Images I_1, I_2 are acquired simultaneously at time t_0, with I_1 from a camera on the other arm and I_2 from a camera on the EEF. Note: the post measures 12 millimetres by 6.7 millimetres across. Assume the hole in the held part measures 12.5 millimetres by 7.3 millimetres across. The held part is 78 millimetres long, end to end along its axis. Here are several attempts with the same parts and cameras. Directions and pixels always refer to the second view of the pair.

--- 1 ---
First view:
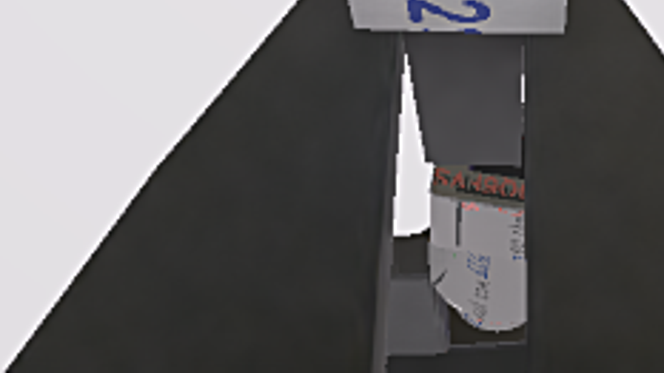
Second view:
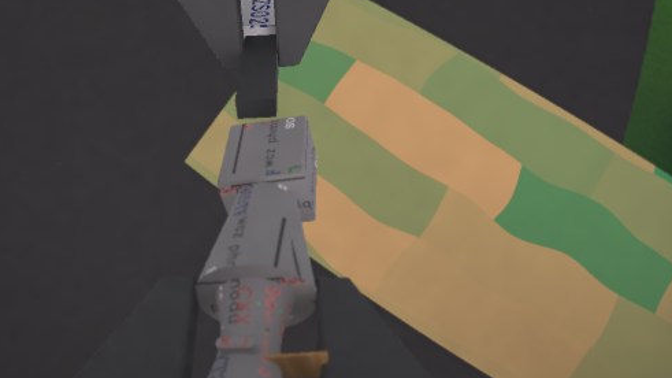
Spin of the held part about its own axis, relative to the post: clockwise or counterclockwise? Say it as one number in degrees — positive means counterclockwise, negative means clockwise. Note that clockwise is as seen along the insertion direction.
8
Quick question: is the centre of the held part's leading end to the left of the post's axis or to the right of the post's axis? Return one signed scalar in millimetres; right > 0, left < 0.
6
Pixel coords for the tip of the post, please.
(255, 108)
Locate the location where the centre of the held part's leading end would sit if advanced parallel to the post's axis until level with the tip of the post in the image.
(275, 117)

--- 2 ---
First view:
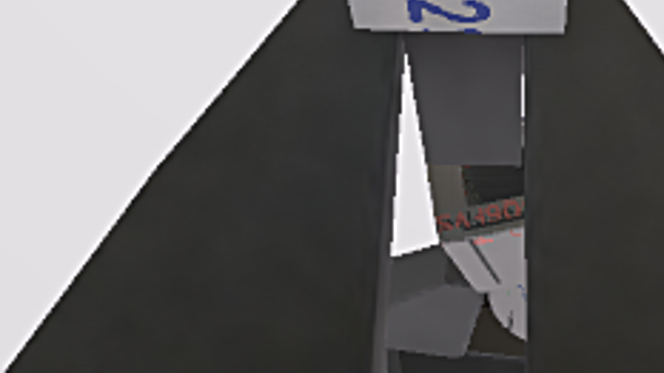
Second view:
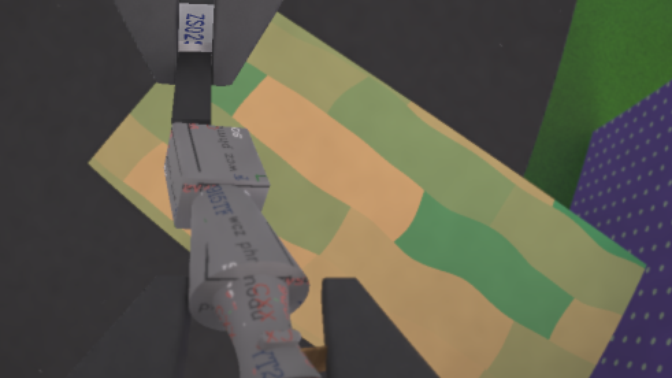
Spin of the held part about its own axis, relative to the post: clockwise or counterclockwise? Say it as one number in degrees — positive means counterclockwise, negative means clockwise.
-11
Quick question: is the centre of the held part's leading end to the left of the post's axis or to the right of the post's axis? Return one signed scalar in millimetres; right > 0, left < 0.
4
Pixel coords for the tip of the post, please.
(191, 128)
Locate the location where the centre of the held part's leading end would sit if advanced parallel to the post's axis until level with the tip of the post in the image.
(205, 127)

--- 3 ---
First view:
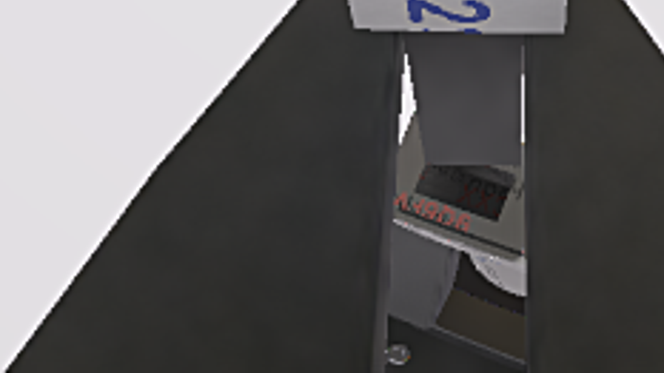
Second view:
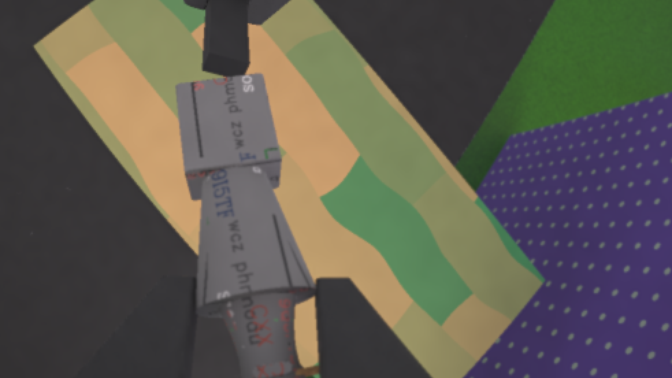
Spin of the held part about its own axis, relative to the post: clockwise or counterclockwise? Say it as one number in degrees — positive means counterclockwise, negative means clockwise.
22
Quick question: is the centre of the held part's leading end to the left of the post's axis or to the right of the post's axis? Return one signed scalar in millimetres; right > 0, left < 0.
-1
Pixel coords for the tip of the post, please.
(225, 67)
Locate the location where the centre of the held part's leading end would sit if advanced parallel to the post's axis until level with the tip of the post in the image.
(221, 63)

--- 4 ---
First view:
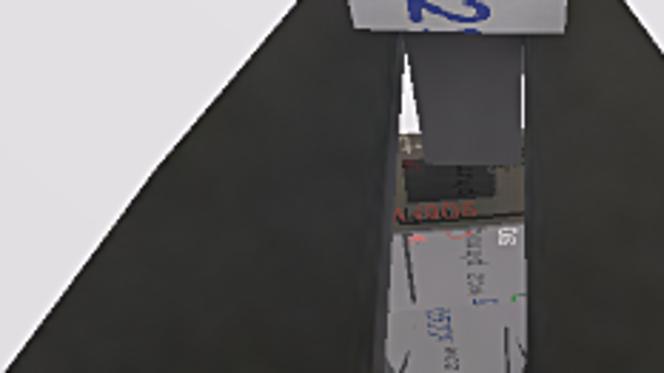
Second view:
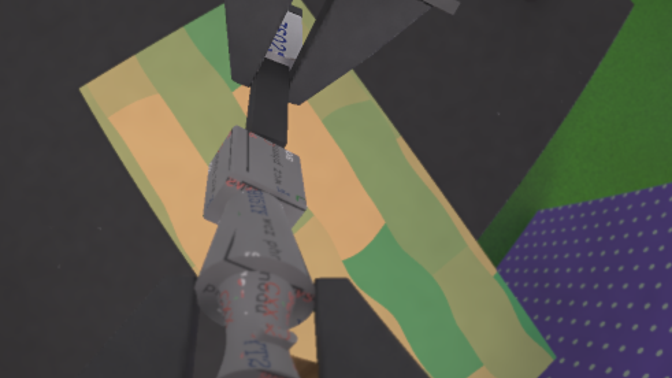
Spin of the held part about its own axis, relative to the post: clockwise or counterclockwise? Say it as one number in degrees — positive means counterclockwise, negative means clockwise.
-7
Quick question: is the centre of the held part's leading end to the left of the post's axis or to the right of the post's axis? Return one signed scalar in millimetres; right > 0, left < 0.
-3
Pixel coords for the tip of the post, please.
(265, 144)
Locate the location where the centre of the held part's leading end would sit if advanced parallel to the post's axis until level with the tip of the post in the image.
(256, 138)
